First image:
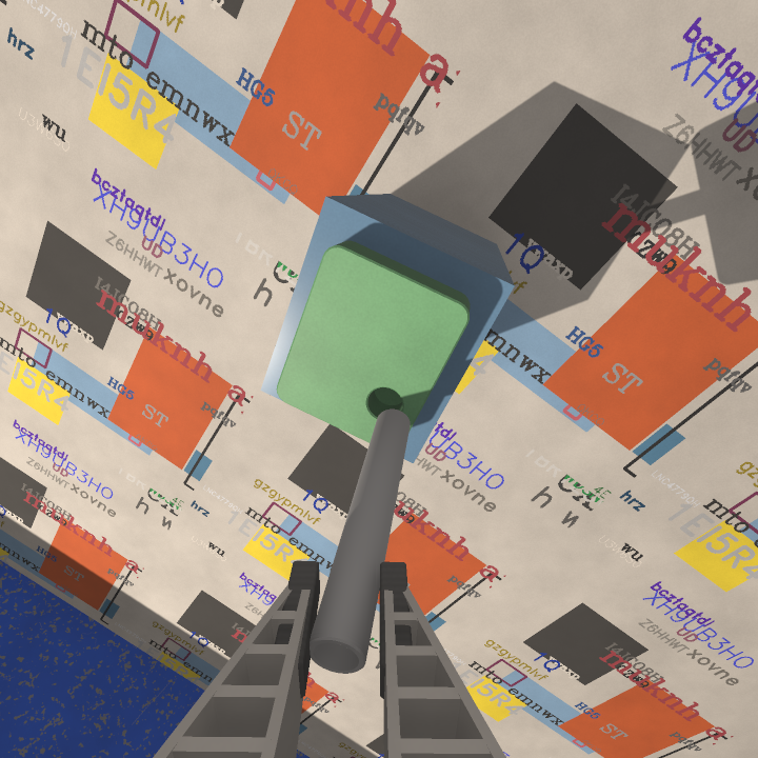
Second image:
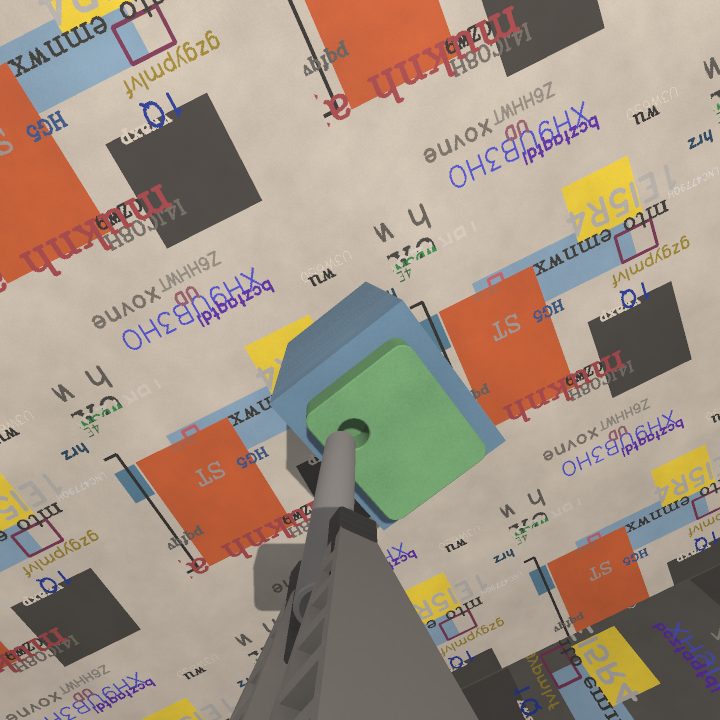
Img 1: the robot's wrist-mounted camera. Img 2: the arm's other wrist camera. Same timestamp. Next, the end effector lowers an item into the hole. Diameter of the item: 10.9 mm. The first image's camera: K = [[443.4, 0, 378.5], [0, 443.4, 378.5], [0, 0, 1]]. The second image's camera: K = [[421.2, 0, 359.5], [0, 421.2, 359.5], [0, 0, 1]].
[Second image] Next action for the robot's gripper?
Swing the item's back end 6° right and 3° away from the camera, pivoting on its tip. Move the item 5.3 mm right and 0.7 mm towards the camera. Then guide it straight in.
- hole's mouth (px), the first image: [384, 404]
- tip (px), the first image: [393, 423]
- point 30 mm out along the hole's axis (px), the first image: [364, 452]
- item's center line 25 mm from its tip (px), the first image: [380, 475]
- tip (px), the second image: [340, 445]
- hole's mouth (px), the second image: [353, 434]
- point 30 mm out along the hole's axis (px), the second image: [362, 475]
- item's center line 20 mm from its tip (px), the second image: [337, 471]
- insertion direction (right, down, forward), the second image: [-0.10, -0.24, 0.97]
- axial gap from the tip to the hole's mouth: 5.4 mm
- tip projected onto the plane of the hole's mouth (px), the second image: [339, 438]
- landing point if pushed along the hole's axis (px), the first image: [396, 415]
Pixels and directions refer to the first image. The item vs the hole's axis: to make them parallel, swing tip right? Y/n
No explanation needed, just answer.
yes
